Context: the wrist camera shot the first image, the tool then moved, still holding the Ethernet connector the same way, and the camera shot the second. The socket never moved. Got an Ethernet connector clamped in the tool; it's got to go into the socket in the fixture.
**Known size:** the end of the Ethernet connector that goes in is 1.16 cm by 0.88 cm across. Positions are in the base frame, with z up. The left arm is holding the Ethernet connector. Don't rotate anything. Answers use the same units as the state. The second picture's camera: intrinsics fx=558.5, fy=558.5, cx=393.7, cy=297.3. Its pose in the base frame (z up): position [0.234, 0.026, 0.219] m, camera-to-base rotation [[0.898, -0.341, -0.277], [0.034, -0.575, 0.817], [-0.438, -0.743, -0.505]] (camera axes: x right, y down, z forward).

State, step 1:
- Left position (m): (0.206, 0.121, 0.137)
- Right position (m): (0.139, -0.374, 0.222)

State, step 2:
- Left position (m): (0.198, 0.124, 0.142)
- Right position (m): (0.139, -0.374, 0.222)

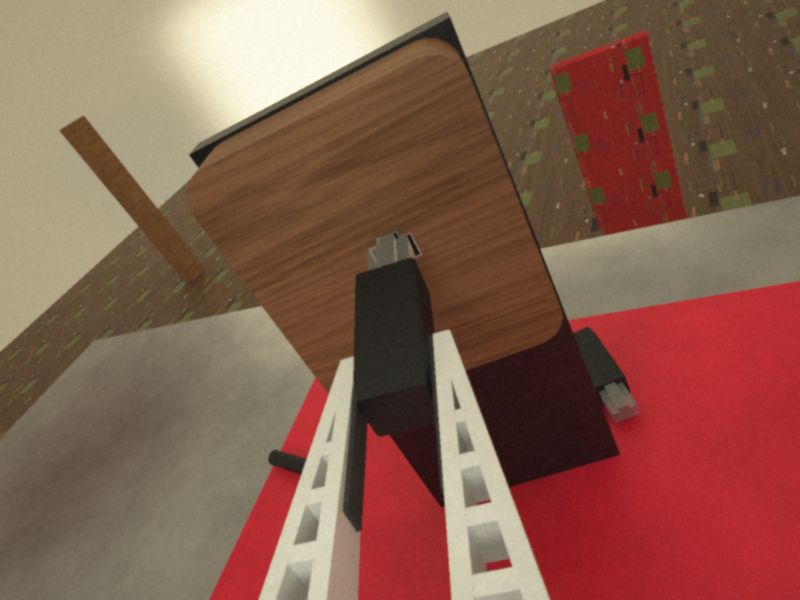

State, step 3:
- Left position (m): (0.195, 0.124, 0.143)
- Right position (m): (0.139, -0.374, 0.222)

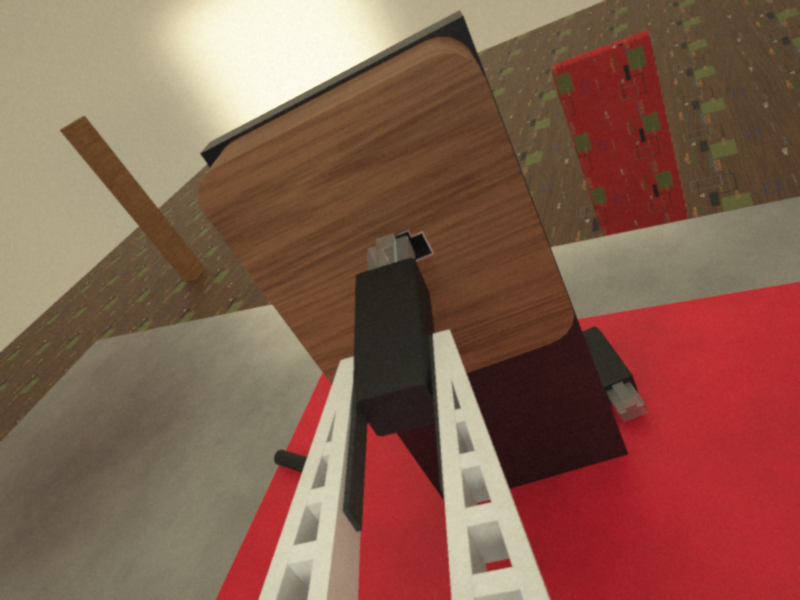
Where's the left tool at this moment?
(0.195, 0.124, 0.143)

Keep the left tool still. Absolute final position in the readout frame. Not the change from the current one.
(0.195, 0.124, 0.143)
